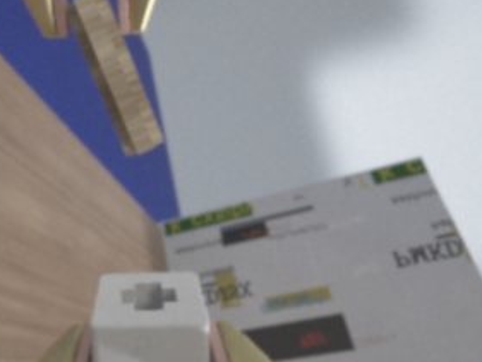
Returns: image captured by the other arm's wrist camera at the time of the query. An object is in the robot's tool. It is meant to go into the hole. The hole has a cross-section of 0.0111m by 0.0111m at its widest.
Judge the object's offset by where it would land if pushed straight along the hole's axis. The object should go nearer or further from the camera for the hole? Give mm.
Nearer, 28.7 mm.
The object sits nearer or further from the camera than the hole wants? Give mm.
Further, 28.7 mm.
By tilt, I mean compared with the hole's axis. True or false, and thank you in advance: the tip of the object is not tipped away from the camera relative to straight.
False
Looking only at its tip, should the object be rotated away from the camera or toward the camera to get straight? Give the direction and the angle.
Toward the camera, 2°
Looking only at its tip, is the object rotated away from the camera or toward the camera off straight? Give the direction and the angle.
Away from the camera, 2°
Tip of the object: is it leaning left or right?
Right.
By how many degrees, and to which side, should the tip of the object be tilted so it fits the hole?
20° to the left
